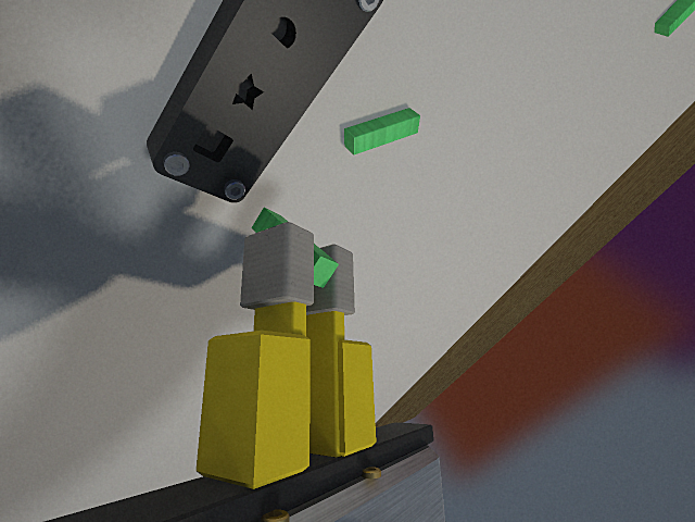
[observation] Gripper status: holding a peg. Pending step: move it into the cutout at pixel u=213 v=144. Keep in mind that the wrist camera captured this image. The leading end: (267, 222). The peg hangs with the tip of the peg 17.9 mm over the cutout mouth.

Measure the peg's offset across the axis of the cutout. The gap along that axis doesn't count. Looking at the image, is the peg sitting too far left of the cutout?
No

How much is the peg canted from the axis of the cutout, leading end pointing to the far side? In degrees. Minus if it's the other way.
7

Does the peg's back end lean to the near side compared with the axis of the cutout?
Yes

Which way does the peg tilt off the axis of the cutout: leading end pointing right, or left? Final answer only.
Left

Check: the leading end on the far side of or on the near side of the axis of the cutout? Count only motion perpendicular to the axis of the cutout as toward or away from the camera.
Far side

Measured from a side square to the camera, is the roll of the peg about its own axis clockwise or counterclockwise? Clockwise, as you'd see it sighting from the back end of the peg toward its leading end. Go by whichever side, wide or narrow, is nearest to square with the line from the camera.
Counterclockwise

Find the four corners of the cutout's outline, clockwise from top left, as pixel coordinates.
(207, 124), (234, 139), (219, 163), (191, 150)

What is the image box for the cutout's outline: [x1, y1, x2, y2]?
[191, 124, 234, 163]

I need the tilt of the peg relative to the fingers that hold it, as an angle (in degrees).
47

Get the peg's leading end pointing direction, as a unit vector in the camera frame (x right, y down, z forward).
[-0.60, -0.51, 0.62]

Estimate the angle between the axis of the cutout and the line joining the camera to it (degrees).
30

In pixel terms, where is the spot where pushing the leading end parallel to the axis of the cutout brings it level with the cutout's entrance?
(249, 191)

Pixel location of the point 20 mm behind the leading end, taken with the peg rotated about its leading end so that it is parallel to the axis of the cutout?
(291, 264)
